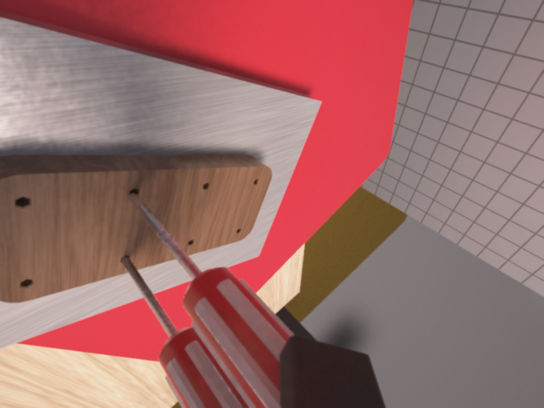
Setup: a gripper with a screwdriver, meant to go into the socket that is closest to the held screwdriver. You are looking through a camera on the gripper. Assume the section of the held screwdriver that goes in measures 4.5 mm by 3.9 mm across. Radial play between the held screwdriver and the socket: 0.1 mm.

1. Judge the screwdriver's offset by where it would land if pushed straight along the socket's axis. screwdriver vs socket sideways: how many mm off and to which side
1.9 mm, left
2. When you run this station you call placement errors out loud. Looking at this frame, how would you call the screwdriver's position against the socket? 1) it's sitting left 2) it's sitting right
1
